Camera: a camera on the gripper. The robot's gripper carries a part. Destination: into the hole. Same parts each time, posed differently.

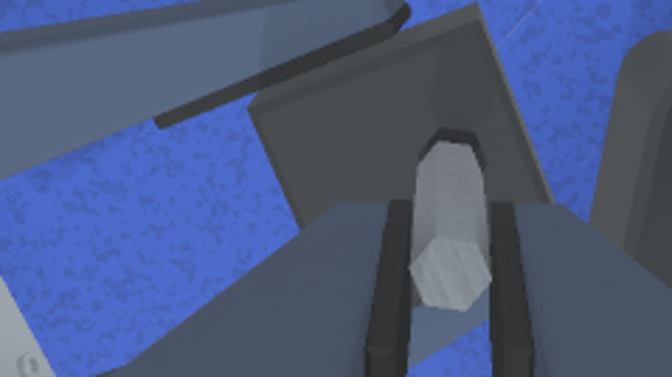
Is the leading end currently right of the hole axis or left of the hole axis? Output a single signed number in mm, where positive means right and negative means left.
0

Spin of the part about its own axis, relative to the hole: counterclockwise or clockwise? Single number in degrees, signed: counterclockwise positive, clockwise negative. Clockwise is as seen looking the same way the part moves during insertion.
0

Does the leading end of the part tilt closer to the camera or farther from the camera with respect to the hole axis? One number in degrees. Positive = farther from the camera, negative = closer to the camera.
0

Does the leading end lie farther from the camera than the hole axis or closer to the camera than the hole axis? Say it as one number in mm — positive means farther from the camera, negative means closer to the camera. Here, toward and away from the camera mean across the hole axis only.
0
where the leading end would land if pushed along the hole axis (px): (450, 158)

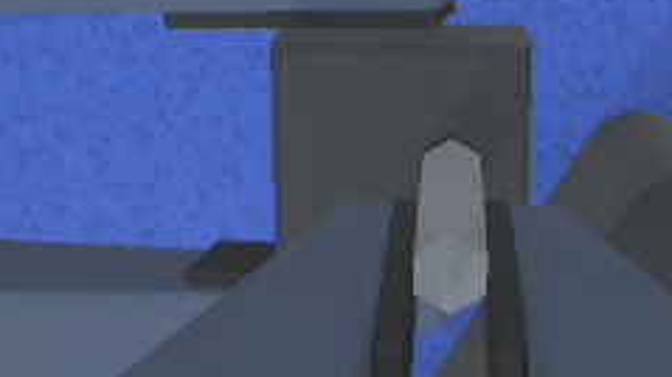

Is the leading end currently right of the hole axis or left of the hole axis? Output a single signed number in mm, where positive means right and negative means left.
0

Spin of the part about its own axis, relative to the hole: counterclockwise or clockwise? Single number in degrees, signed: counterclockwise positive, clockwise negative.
0

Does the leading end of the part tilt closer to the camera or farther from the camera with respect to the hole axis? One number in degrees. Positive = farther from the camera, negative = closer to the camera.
0

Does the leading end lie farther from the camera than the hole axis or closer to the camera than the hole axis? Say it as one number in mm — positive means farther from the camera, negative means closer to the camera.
0
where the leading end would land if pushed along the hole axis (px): (451, 169)

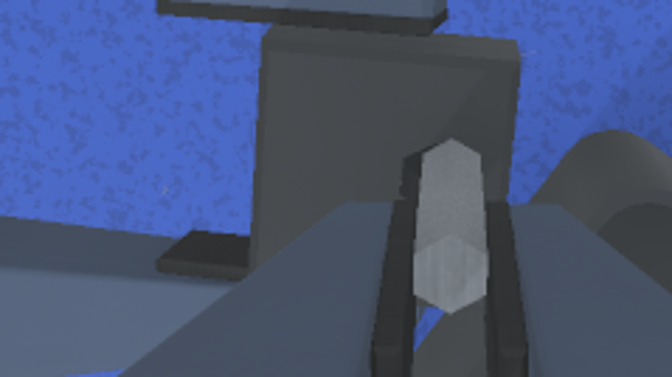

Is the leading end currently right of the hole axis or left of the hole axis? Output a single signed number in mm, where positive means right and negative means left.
2

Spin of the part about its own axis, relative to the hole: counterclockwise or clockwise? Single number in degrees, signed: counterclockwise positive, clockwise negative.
5

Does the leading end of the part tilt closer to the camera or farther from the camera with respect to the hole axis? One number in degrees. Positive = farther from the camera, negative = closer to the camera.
0

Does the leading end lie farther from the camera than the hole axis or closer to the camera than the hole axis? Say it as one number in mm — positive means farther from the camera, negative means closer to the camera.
-1
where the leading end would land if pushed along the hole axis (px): (451, 169)

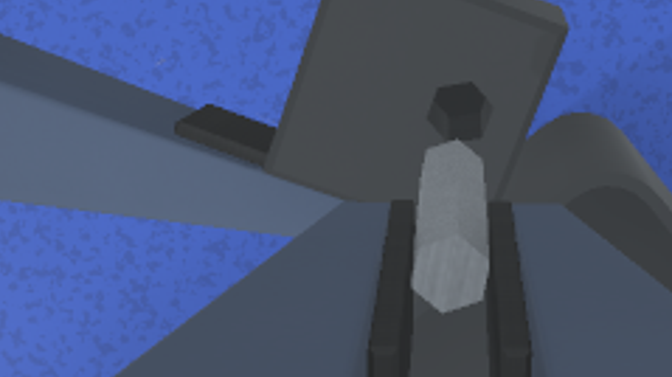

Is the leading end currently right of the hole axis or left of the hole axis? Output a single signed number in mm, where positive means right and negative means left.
-1

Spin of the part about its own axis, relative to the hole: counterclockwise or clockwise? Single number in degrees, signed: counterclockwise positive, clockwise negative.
9

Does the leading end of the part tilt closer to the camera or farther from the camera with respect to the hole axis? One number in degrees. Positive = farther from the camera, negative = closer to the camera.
2

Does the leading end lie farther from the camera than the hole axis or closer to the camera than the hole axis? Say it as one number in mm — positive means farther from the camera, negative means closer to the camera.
4
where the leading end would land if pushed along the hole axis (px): (452, 139)

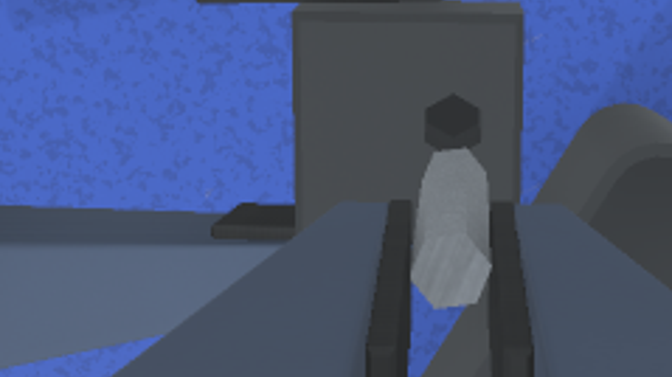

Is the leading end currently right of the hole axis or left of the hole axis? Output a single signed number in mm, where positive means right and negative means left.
0

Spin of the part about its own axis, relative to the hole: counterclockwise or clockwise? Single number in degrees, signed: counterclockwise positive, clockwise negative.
-21

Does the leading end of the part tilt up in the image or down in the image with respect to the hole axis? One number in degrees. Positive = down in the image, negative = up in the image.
0

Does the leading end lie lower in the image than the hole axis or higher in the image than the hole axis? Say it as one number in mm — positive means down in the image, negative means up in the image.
2
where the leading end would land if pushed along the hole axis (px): (454, 142)

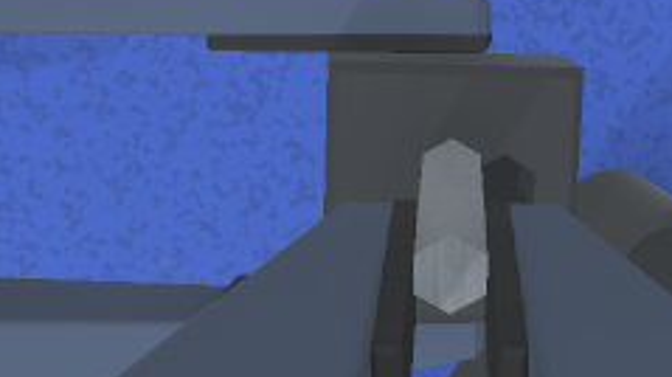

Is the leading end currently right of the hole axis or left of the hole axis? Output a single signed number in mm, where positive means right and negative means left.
-6

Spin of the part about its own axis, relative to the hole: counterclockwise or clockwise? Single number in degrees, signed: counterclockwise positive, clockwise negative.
2

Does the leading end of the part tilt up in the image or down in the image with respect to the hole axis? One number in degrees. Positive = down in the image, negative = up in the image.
-5

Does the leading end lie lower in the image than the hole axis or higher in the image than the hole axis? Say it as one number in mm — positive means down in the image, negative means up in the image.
-3
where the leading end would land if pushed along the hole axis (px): (451, 169)

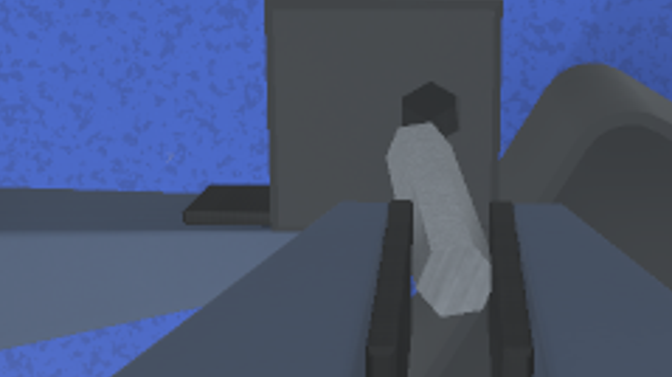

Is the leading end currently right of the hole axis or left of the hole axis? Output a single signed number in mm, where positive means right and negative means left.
-2

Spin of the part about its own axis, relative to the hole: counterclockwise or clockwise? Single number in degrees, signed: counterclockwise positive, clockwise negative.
-22

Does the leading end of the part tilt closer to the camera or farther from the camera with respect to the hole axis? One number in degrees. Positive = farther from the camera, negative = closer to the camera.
-4

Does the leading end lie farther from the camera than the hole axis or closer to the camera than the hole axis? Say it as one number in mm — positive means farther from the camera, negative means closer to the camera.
0
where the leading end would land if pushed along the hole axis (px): (416, 113)

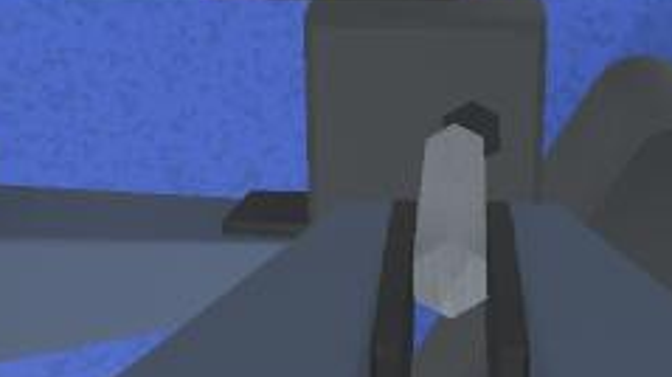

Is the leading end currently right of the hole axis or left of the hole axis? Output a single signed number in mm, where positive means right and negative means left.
-2

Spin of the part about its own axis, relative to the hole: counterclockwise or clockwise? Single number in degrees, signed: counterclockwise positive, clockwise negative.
3

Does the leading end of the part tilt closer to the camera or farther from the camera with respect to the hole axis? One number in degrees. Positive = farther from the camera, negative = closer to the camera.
0

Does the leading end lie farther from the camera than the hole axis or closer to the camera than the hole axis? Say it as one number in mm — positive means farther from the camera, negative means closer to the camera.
-2
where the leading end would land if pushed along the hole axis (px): (455, 121)
